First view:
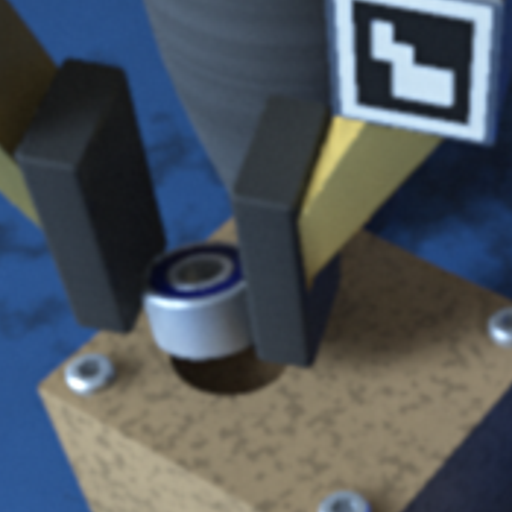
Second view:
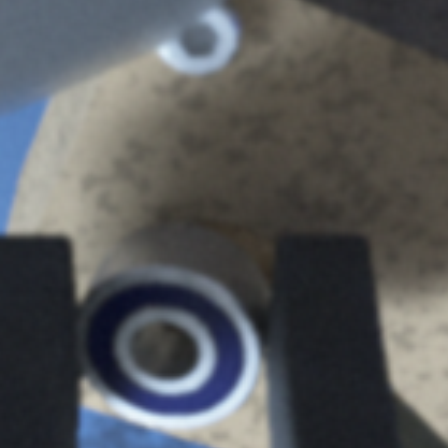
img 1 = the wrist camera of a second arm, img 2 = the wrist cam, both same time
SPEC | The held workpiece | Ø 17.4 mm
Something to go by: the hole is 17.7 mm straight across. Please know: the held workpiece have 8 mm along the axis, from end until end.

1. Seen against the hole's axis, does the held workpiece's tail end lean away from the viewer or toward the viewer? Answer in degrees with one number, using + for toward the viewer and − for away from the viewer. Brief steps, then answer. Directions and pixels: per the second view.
If it were straight, the held workpiece would be seen about 43° from end-on
It's seen about 33° from end-on
Its tail end leans 43 - 33 = 10° toward the viewer, so its leading end points away from the viewer
Answer: 10

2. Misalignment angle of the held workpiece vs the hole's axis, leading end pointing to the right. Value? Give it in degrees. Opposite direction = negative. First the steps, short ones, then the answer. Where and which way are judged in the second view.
Leading end at (181, 303)
10 mm back along its center line: (161, 362)
If it were straight, that would be at (176, 379)
The difference has a component of 15.2 px to the left
At about 11.18 px/mm, that's 15.2 / 11.18 = 1.4 mm
Its tail end leans asin(1.4 / 10) = 8° that way, so its leading end points to the right
Answer: 8

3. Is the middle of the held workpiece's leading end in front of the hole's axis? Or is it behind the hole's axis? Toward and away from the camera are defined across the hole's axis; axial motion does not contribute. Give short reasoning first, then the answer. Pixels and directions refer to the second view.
The second view: leading end at (181, 303), hole at (208, 294)
The first view: leading end at (214, 323), hole at (232, 349)
Let g be the gap along the axis, d the offset away from the second view's camera, and s the offset to the right in the second view
s ≈ -2.6 mm
In the second view it looks 1.0 mm out along the axis: 0.67 g + 0.74 d + 0.01 s = 1.0
In the first view it looks 4.0 mm out along the axis: 0.72 g - 0.62 d - 0.31 s = 4.0
Solving: g = 3.2 mm, d = -1.5 mm
Answer: in front

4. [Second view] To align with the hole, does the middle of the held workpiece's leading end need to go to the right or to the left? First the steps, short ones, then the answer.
Leading end at (181, 303), hole at (208, 294)
Gap along the axis ≈ 3.1 mm
Pushed straight in, it lands at (183, 281)
Its miss has a component of 26.5 px to the left
Scale that way ≈ 10.19 px/mm
Offset = 26.5 / 10.19 = 2.6 mm
Answer: right
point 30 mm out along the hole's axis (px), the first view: (193, 174)
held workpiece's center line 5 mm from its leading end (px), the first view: (206, 292)
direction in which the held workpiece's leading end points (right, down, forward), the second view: [0.18, -0.56, 0.81]
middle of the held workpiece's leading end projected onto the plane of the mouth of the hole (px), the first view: (218, 339)

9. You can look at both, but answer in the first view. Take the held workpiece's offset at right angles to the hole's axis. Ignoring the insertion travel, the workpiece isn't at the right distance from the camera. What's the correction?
Bring it closer to the camera.

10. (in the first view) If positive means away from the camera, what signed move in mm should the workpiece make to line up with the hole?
-2.5 mm
